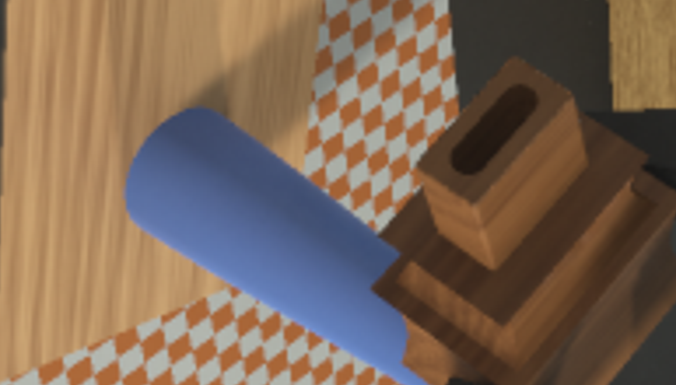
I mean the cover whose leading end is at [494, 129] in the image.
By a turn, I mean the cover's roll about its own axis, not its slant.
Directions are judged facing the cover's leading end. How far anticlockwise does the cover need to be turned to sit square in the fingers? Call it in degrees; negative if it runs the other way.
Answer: +16
